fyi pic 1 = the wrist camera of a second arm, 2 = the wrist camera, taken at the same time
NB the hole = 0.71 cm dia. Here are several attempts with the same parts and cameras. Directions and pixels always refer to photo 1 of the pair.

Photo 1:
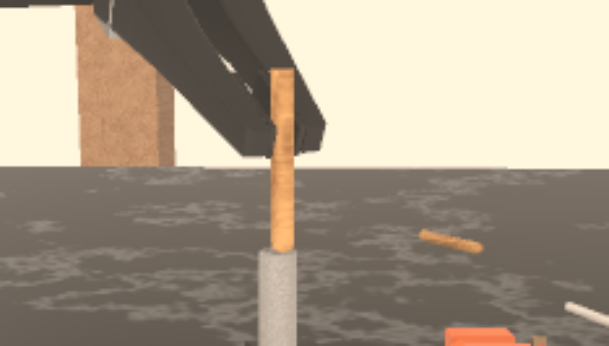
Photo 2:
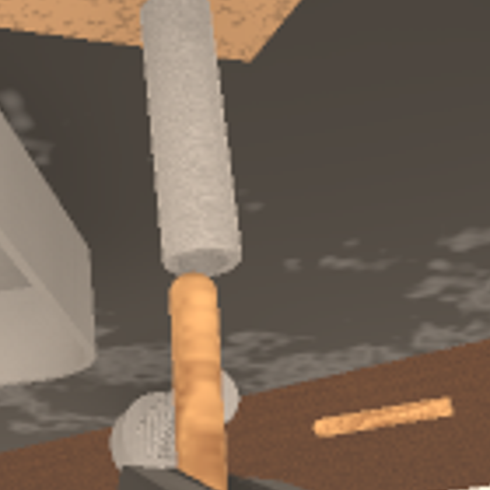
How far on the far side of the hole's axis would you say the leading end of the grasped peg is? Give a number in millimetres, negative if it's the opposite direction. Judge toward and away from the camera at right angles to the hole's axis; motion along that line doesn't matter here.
-3.0
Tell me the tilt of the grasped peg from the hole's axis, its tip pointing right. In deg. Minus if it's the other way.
0.1
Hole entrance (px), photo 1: (277, 250)
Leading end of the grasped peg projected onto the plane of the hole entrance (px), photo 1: (282, 252)
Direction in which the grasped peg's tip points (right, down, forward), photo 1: [0.03, 0.97, 0.24]

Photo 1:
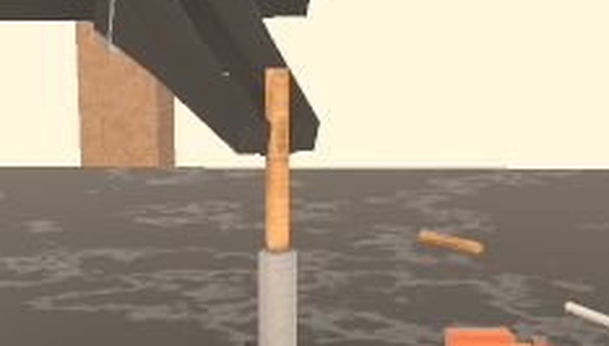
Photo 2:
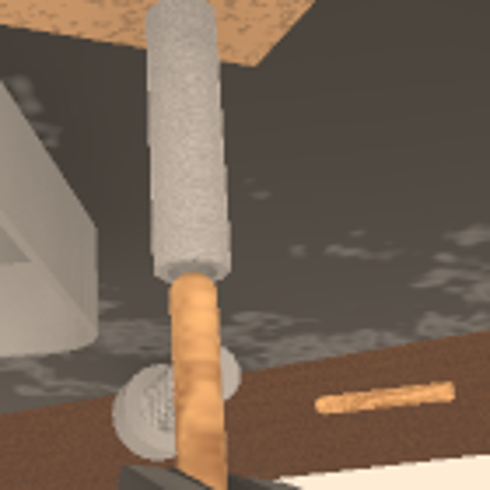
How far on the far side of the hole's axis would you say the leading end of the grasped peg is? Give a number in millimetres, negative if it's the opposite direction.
0.0
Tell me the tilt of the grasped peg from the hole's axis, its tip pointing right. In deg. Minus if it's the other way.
0.0
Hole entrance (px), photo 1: (277, 250)
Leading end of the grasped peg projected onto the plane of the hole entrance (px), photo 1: (277, 250)
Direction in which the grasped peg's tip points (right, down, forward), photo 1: [0.02, 0.98, 0.18]

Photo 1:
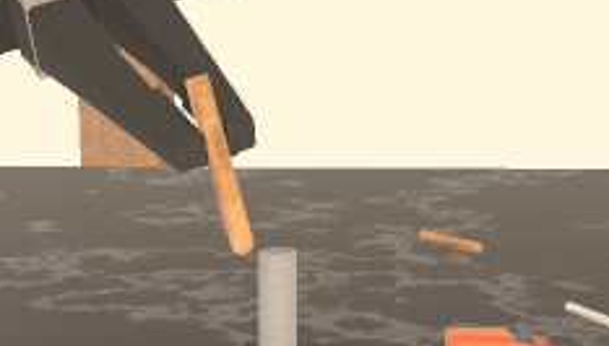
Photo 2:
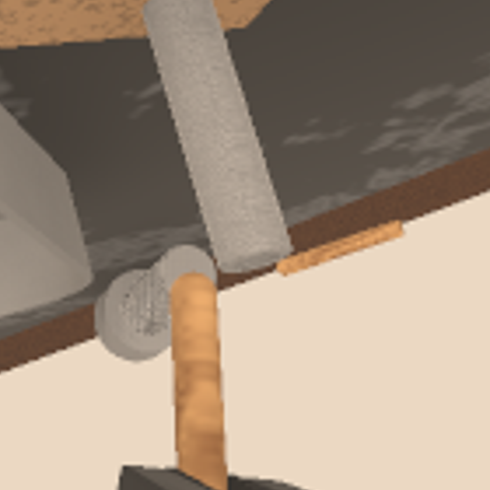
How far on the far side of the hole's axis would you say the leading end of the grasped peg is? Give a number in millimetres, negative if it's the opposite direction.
-5.0
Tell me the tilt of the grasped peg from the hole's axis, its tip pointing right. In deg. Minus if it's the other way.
14.2
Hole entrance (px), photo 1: (277, 250)
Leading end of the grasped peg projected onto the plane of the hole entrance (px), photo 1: (244, 254)
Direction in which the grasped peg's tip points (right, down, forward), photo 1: [0.27, 0.93, 0.25]
